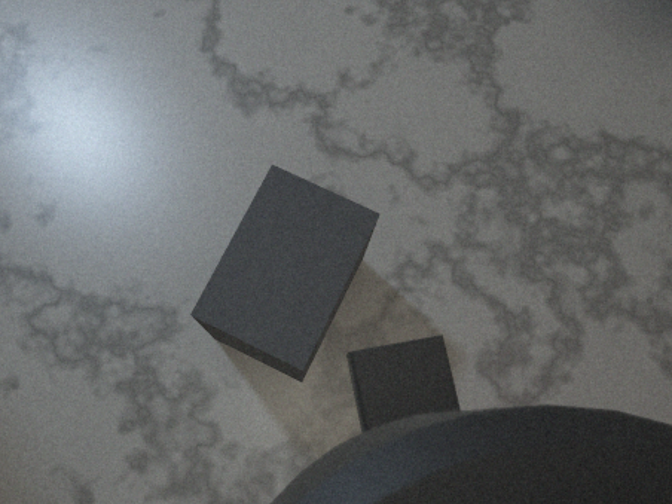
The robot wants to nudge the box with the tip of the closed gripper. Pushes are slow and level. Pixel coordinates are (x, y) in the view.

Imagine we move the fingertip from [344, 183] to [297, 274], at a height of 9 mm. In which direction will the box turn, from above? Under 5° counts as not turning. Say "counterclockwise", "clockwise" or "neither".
neither
